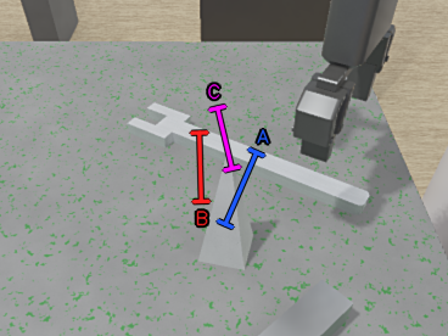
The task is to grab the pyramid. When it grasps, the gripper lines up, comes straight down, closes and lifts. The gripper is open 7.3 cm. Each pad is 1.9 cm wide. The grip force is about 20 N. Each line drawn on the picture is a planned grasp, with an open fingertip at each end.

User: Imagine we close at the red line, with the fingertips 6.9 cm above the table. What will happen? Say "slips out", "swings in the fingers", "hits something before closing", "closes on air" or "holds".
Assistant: closes on air
